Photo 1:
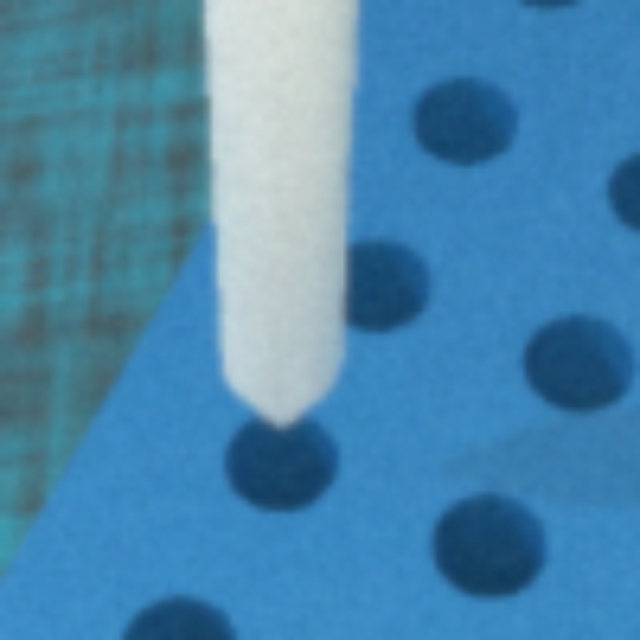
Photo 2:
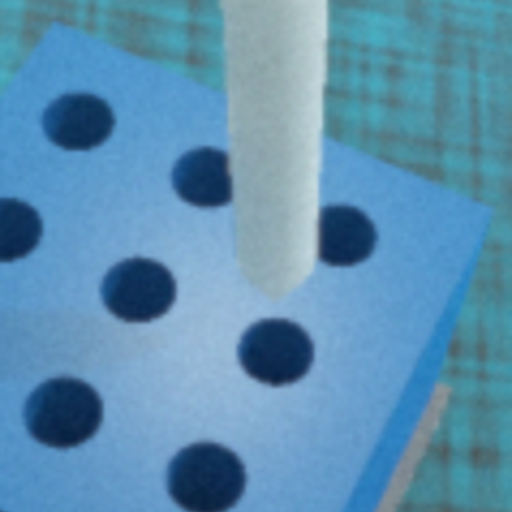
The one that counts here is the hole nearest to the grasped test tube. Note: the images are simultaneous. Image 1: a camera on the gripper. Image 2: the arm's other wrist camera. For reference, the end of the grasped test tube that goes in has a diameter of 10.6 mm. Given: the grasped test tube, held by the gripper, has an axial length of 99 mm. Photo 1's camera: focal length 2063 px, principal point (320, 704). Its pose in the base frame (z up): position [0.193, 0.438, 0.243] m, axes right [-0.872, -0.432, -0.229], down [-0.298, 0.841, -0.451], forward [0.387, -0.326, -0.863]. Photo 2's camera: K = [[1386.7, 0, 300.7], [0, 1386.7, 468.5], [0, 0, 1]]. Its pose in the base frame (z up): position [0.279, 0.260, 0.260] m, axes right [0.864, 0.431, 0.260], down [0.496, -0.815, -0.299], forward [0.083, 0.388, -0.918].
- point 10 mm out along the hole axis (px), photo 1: (276, 410)
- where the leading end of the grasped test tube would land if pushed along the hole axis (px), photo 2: (271, 338)
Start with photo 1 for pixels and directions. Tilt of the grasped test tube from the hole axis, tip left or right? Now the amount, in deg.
left, 3 degrees
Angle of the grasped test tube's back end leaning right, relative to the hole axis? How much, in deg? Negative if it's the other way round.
3
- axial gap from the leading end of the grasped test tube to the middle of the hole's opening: 13 mm
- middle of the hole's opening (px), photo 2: (276, 351)
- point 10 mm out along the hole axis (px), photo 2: (279, 317)
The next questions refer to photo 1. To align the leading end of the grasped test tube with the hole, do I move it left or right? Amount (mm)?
0 mm
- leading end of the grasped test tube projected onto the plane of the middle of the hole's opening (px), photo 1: (288, 480)
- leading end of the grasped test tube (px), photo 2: (275, 292)
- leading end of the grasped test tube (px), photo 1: (281, 413)
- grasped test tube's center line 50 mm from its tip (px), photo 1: (281, 52)
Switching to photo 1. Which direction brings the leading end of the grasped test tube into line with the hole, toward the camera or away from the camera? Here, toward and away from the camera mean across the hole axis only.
away
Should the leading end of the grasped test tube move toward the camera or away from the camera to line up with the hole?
away
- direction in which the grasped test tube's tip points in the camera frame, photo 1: [-0.02, 0.39, 0.92]
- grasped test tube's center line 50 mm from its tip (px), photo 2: (275, 53)
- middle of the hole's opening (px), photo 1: (281, 461)
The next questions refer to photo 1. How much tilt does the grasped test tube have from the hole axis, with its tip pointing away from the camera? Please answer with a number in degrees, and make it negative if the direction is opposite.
-1
